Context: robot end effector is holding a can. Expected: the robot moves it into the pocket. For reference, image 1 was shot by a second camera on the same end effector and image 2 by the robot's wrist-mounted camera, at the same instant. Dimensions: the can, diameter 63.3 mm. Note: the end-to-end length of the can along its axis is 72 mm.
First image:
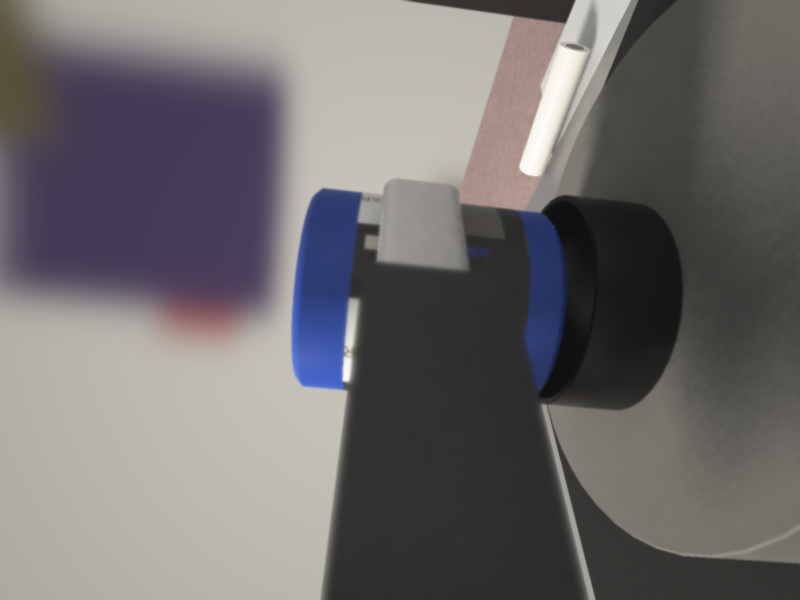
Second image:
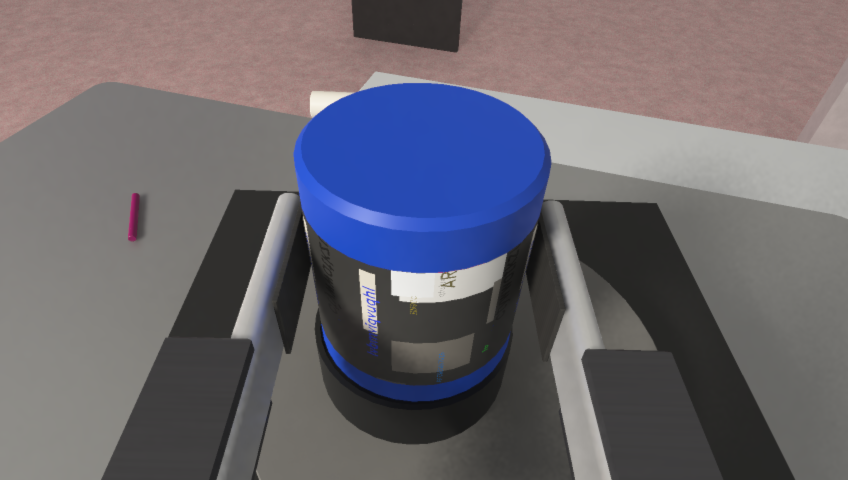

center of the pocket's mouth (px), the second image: [414, 318]
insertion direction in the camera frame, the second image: [-0.02, 0.73, 0.68]
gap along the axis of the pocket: 8.0 mm
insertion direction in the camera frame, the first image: [0.99, 0.10, 0.06]
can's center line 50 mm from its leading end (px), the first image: [378, 294]
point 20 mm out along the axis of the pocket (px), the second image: [415, 281]
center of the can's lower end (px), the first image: [527, 308]
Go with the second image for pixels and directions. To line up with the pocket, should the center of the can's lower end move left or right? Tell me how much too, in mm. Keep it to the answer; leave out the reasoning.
left, 0.8 mm
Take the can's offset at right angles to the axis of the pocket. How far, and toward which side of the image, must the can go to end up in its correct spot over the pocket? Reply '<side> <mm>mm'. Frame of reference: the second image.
left 0.8mm
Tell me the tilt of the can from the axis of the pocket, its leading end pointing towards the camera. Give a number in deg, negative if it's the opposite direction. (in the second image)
0.0
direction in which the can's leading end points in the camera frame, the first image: [0.99, 0.10, 0.06]
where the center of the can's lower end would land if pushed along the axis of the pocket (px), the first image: [550, 311]
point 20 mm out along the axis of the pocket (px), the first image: [489, 293]
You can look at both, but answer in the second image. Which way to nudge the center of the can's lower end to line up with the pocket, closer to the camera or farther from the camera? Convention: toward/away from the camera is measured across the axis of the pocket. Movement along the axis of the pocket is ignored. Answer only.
farther
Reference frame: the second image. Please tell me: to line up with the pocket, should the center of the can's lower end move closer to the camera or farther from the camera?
farther
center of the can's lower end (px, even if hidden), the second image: [416, 319]
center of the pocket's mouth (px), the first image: [545, 299]
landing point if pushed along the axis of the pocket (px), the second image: [415, 333]
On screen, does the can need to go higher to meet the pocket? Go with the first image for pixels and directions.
Yes
